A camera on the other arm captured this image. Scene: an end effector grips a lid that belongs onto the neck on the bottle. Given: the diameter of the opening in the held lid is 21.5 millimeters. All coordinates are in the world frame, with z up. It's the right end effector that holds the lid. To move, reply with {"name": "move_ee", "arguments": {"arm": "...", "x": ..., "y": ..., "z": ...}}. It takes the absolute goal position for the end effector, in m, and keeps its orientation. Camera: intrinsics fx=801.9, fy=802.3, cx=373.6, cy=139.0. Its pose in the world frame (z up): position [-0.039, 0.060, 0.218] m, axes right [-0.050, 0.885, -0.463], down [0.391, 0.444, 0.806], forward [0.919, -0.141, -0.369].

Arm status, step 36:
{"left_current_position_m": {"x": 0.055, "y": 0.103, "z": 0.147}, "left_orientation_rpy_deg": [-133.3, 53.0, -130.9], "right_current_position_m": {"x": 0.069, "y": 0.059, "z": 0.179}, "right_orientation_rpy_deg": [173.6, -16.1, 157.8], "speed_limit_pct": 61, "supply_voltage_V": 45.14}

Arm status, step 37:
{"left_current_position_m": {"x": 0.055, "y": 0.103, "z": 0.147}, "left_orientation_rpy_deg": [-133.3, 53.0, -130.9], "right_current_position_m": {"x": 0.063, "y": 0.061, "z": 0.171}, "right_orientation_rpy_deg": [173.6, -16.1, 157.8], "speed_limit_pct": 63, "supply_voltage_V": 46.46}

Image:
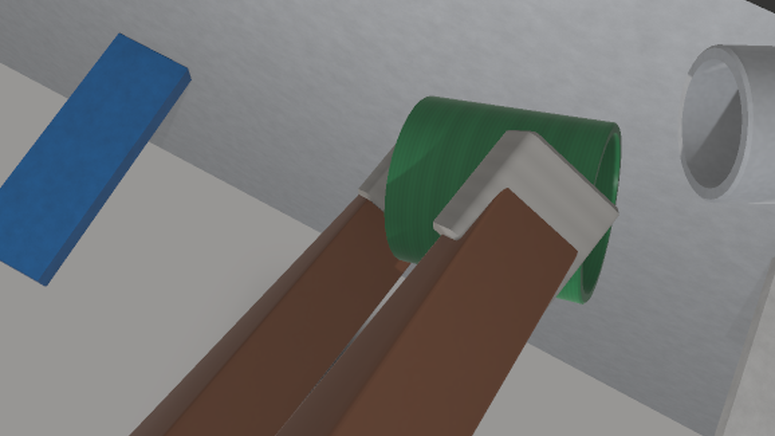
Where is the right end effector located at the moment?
{"x": 0.063, "y": 0.061, "z": 0.171}

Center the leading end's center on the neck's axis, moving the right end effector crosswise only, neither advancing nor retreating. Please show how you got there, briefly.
Now at {"x": 0.063, "y": 0.061, "z": 0.171}
Move by {"x": -0.009, "y": -0.004, "z": -0.008}
x: 0.063 - 0.009 = 0.054
y: 0.061 - 0.004 = 0.057
z: 0.171 - 0.008 = 0.163
Answer: {"name": "move_ee", "arguments": {"arm": "right", "x": 0.054, "y": 0.057, "z": 0.163}}
